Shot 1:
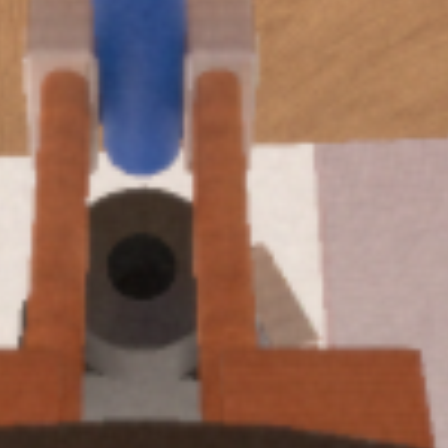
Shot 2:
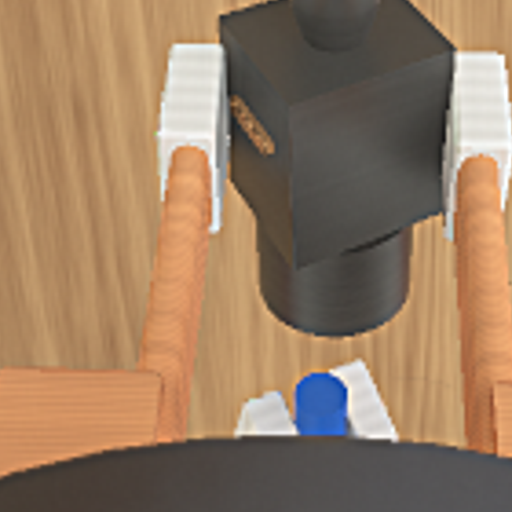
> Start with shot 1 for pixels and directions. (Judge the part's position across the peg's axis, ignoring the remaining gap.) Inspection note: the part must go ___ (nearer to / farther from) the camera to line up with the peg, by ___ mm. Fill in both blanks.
Farther from, 2 mm
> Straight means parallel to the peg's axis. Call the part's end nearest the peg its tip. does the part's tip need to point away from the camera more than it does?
yes
